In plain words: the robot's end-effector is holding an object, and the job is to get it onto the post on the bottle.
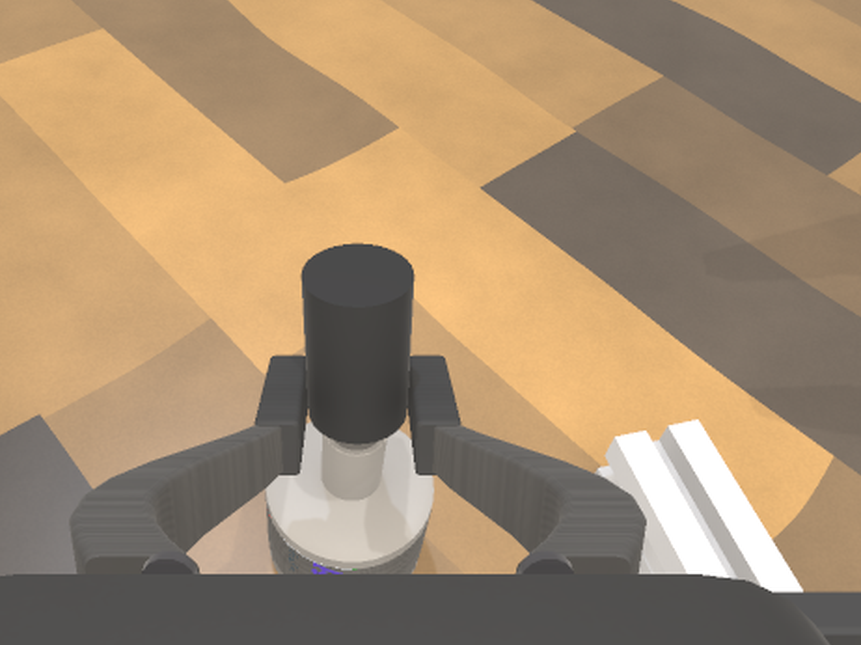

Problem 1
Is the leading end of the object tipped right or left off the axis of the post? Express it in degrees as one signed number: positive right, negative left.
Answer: 4
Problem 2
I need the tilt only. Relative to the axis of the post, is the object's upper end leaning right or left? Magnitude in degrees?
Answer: Left, 4°
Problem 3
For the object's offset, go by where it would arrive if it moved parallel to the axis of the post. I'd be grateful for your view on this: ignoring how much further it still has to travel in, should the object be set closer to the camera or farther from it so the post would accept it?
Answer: farther
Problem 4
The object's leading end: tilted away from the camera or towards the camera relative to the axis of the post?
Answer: Towards
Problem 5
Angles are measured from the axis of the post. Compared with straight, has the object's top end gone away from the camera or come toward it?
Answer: Away
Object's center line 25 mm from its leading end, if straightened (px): (367, 310)
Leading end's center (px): (357, 410)
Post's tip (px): (355, 427)
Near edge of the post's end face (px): (353, 455)
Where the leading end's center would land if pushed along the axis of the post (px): (355, 435)
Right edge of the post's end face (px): (388, 430)
